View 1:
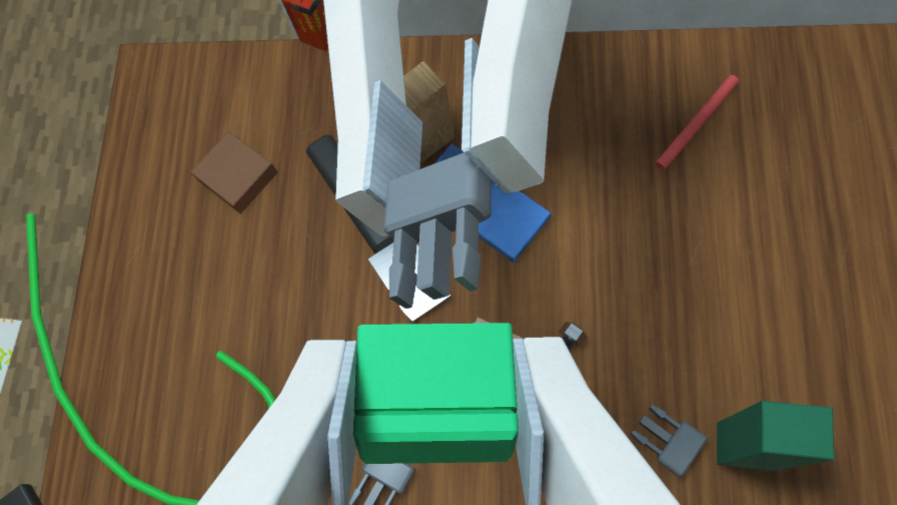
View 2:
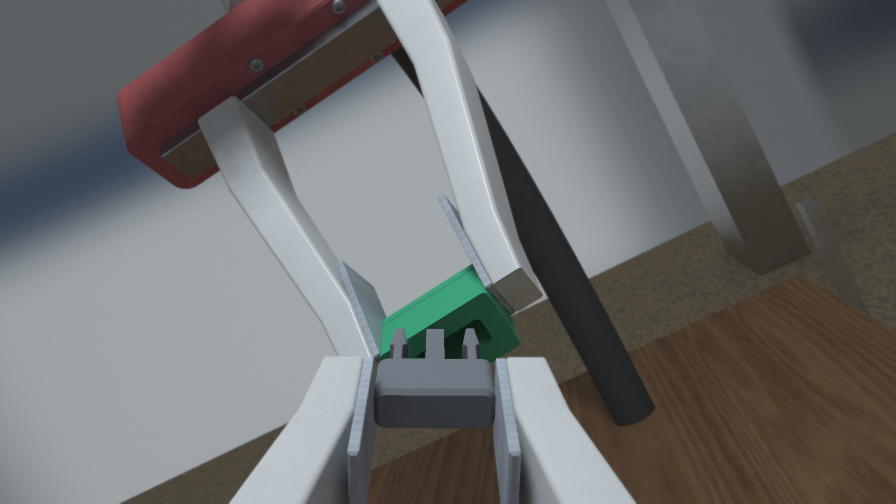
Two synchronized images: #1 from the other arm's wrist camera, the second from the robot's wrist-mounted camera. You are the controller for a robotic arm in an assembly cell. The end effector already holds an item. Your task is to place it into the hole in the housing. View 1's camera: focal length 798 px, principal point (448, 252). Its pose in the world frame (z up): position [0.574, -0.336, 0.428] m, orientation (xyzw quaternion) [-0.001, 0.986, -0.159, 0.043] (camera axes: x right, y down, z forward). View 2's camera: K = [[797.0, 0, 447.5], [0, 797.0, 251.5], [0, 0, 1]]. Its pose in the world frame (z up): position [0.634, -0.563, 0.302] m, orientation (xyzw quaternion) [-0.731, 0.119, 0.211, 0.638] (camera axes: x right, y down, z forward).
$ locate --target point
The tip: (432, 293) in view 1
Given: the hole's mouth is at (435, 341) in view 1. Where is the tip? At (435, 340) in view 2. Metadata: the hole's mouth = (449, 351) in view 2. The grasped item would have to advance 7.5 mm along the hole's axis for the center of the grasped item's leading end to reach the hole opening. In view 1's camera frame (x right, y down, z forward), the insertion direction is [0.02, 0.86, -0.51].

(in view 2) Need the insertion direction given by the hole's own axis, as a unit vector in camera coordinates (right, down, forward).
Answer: [-0.05, -0.32, 0.95]
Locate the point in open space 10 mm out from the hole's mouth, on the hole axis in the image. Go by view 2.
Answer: (451, 369)
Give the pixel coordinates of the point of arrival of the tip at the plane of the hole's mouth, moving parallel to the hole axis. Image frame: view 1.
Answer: (433, 326)
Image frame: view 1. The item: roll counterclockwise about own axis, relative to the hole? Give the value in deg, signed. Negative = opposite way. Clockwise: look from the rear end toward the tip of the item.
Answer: -34
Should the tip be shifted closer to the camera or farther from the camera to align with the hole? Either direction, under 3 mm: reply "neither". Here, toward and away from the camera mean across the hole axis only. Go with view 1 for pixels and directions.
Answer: farther
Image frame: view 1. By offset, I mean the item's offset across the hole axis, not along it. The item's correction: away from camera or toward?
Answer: Away from the camera.
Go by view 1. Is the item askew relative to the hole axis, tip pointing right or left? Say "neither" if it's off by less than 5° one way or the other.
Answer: neither
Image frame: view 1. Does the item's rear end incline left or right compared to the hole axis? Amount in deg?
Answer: 3° right
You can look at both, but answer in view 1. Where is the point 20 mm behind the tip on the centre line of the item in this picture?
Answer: (436, 214)
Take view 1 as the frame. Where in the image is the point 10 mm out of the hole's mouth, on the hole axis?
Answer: (434, 299)
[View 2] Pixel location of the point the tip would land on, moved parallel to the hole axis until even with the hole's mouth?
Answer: (434, 327)
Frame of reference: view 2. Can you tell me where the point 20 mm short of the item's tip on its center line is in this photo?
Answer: (434, 382)
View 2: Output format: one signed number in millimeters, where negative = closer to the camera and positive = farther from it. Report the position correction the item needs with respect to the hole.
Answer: 6.9
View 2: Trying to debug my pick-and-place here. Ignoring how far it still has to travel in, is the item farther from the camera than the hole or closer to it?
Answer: Closer
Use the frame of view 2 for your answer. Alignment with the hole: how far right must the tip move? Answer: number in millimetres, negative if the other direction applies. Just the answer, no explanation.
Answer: 3.3
